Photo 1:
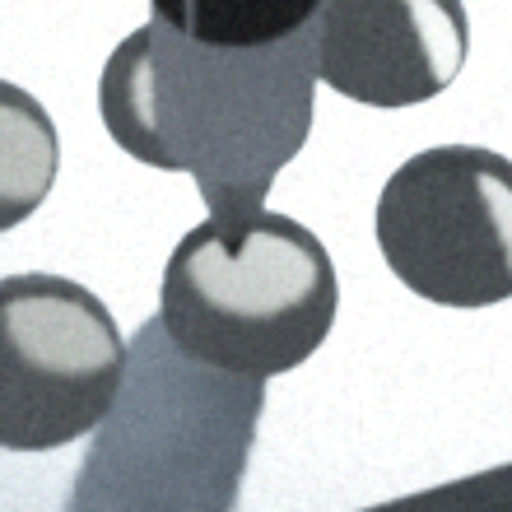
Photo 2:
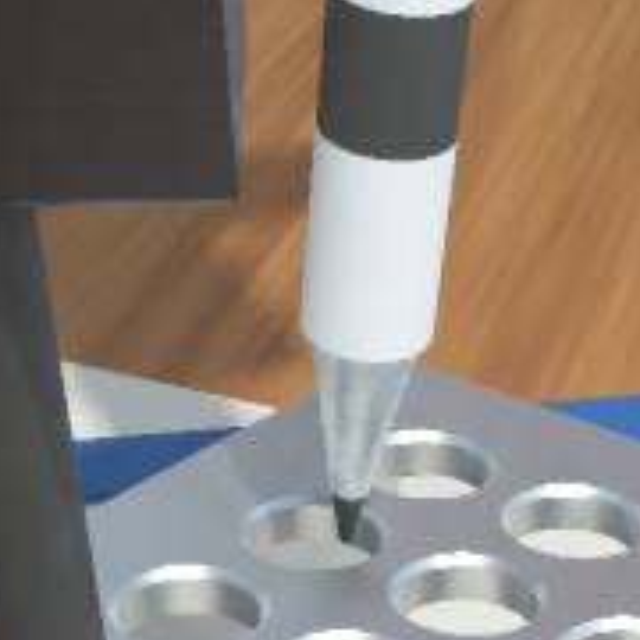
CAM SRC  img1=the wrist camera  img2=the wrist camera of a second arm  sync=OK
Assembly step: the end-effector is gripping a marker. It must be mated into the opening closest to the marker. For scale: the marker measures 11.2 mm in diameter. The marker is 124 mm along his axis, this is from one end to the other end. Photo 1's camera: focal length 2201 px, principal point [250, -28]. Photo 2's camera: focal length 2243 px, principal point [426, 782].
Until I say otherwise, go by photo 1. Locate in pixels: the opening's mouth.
[250, 291]

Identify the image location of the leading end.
[233, 253]

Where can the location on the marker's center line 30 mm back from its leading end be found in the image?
[235, 51]

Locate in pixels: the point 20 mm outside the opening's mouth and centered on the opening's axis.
[251, 202]

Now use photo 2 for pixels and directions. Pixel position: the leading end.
[344, 538]

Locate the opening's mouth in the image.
[314, 531]

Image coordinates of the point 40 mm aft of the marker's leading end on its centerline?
[387, 126]

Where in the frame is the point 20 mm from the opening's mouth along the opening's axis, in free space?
[316, 327]

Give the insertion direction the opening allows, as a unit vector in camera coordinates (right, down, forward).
[-0.04, 0.81, 0.58]

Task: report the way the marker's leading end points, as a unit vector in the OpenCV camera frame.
[-0.11, 0.74, 0.66]

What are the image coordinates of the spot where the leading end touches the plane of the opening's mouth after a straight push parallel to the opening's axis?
[344, 541]

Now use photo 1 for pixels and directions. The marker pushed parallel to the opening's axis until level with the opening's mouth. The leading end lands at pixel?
[233, 254]

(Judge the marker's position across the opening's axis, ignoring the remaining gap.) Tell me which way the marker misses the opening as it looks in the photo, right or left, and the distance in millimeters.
Left, 1.3 millimeters

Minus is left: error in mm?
-1.3 mm

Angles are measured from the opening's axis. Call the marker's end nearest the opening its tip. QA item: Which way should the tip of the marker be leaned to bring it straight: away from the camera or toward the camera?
The tip should be leaned 7° away from the camera.

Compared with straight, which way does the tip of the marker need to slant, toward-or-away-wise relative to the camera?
Away from the camera

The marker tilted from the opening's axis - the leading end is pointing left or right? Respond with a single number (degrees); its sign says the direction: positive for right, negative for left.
0

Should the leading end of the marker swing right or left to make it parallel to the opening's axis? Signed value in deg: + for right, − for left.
0

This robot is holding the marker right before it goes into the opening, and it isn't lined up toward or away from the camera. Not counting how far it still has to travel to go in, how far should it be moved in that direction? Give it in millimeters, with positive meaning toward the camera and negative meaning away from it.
+3.0 mm

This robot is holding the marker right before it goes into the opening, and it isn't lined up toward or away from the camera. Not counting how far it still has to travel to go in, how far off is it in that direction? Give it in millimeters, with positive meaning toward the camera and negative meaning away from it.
-3.0 mm

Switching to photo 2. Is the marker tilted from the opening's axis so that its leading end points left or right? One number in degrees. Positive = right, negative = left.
-4

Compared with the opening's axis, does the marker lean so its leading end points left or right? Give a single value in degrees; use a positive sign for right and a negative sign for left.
-4

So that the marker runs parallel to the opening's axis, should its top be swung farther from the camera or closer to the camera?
farther
